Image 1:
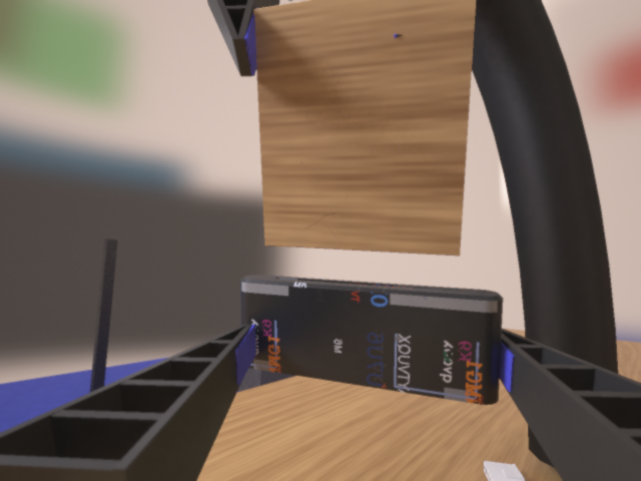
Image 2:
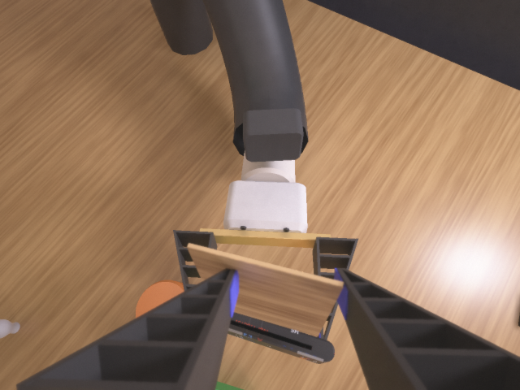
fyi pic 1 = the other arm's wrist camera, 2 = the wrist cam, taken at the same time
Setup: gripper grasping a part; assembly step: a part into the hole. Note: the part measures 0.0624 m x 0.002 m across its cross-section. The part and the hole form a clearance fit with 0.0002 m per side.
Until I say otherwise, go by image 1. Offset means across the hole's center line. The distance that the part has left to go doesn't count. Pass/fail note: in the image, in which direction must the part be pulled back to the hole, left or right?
Right
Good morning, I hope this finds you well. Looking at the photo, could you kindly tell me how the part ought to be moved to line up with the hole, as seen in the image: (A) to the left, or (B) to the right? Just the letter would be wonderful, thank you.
B
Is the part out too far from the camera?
No
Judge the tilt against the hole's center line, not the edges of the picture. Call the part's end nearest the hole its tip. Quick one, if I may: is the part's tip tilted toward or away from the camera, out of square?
Away
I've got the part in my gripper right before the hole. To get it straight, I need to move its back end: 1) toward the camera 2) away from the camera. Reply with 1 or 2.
2
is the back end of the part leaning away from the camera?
no
